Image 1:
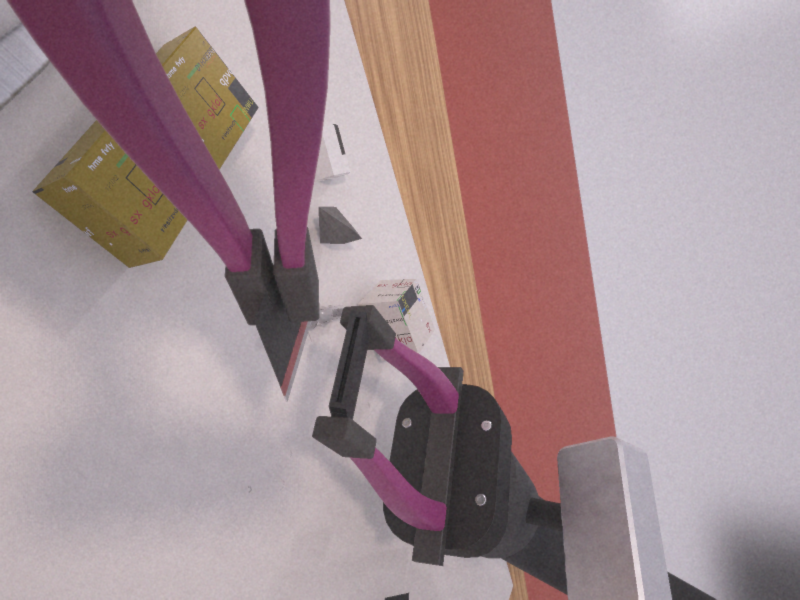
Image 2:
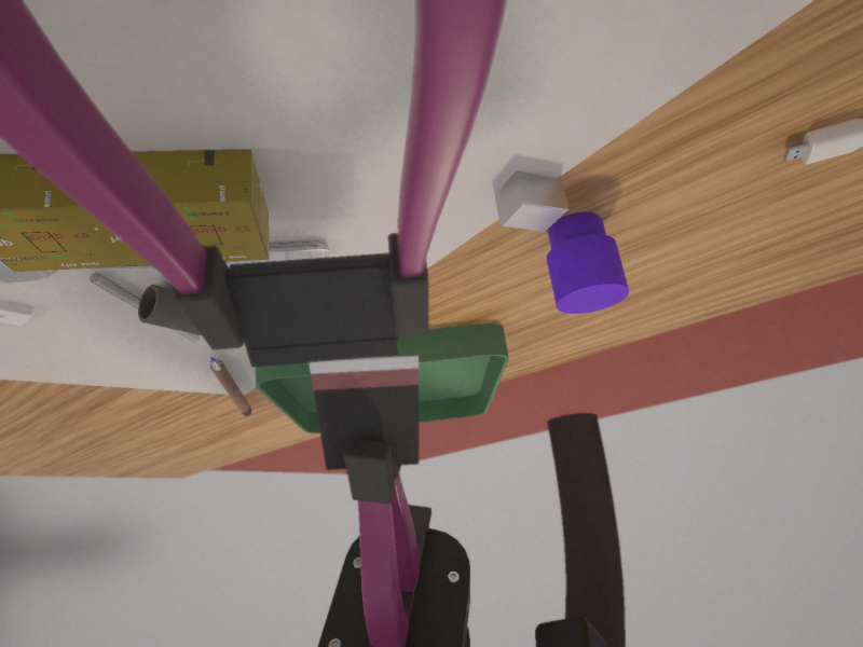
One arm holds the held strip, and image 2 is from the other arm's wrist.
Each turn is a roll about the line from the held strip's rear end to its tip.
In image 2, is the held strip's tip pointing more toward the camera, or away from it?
Toward

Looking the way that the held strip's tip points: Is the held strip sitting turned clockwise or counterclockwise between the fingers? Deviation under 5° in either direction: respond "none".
Clockwise

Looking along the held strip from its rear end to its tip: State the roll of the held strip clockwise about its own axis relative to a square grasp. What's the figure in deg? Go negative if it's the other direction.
15

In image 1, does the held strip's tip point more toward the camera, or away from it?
Away
